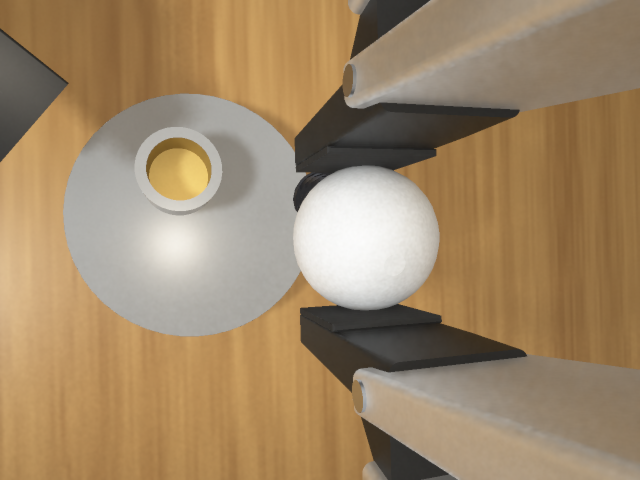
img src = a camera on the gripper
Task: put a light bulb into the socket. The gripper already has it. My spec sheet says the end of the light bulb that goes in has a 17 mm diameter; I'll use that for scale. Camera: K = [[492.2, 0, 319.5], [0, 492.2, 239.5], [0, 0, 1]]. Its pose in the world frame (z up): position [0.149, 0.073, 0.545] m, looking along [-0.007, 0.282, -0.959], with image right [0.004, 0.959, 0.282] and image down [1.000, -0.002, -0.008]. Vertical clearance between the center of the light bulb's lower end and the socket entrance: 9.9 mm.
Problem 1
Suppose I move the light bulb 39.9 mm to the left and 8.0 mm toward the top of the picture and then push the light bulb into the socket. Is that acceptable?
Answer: No. Swing the light bulb's back end 20° toward the top of the picture, pivoting on its bottom. Then make that move, and push it straight in.
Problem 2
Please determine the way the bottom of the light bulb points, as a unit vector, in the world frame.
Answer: [-0.34, -0.01, -0.94]
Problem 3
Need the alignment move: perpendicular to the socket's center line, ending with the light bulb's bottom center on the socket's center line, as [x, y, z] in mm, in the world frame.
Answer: [-8.1, -39.8, 0.0]
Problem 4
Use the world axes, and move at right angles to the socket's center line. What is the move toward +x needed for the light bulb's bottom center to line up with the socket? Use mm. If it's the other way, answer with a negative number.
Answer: -8.1
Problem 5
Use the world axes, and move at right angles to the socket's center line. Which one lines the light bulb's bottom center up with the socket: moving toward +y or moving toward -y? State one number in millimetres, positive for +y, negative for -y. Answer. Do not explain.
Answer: -39.8
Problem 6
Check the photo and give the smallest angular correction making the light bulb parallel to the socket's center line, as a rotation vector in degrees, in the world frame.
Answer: [1, -20, 0]
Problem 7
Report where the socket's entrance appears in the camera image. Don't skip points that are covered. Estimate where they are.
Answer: [179, 168]
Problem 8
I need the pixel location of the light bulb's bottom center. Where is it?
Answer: [320, 196]
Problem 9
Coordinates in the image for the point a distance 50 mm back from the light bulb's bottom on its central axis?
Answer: [388, 259]
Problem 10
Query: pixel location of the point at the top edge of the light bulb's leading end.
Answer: [322, 171]
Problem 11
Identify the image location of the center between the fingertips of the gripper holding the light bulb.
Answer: [343, 238]
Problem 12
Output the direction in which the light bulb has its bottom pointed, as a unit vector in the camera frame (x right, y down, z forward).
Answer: [-0.28, -0.33, 0.90]
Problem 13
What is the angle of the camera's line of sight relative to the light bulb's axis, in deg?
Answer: 22°
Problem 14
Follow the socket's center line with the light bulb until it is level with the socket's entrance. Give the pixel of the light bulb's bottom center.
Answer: [311, 199]
